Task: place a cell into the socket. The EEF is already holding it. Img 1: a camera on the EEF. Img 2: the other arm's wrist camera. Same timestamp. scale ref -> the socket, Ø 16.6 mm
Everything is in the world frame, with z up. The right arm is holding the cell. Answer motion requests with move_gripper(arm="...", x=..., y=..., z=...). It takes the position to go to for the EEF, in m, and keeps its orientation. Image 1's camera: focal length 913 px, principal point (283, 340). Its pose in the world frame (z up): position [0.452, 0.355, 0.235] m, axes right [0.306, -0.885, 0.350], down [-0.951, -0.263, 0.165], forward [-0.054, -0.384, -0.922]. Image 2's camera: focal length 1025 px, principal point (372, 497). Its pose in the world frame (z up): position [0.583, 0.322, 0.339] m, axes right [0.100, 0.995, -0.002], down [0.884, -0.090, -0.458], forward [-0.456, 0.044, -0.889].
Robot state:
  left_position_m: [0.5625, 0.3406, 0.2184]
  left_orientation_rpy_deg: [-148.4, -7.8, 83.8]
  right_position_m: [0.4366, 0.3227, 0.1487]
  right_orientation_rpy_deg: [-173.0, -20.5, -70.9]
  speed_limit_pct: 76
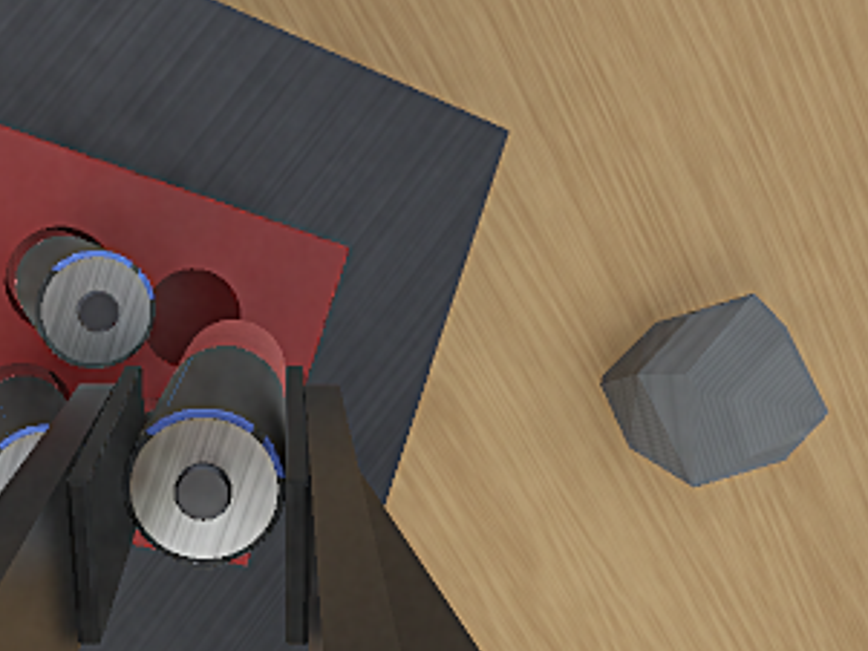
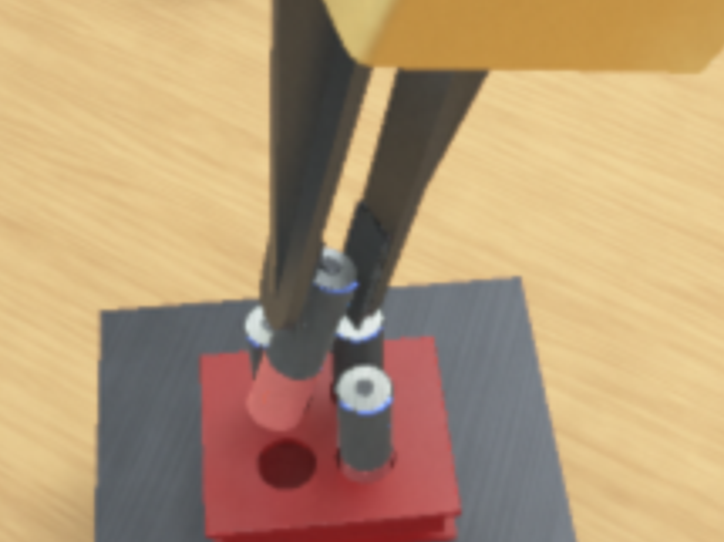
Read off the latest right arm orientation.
[-173.0, -20.5, -70.9]

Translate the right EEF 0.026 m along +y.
move_gripper(arm="right", x=0.4366, y=0.3487, z=0.1487)
